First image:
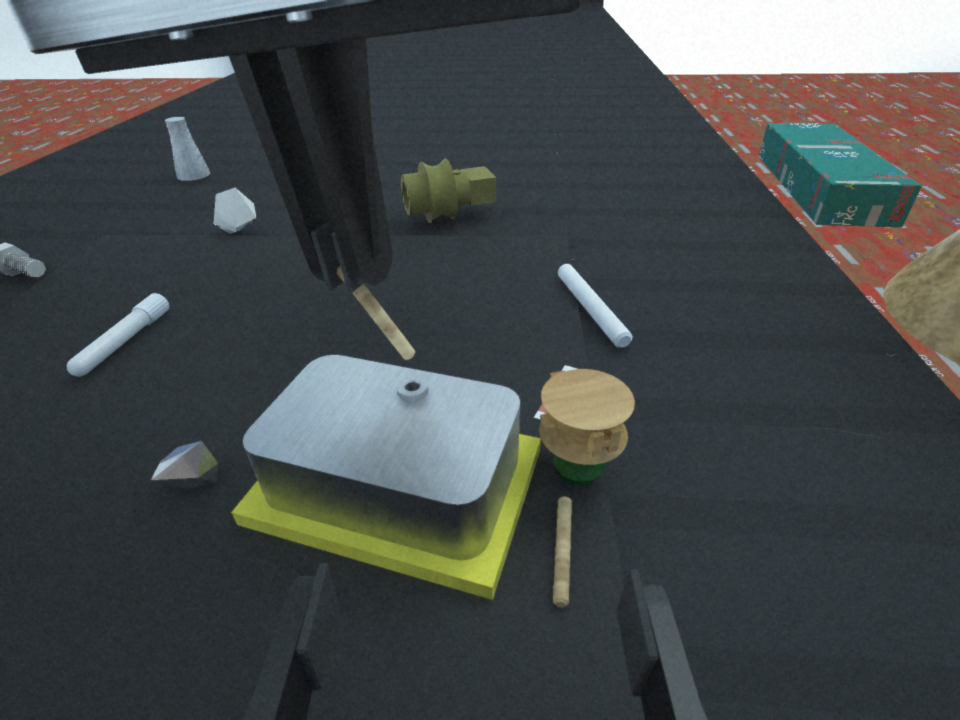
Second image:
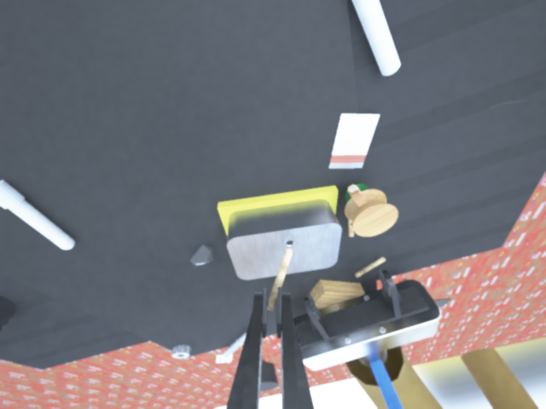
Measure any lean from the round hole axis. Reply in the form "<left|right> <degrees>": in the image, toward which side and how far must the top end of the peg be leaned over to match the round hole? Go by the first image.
right 27

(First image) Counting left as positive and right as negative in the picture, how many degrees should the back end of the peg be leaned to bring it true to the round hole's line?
-27°

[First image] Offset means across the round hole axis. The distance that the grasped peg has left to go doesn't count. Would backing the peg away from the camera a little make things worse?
Yes

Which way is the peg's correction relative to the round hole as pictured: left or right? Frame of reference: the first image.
Left

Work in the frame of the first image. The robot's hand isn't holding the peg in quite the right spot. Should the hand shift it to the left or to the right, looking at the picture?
It should shift it to the left.

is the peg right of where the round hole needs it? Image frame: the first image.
yes

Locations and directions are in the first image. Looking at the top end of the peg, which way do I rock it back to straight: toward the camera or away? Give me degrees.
Toward the camera, 6°

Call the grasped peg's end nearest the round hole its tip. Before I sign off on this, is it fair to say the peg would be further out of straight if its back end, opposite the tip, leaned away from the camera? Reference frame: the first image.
Yes
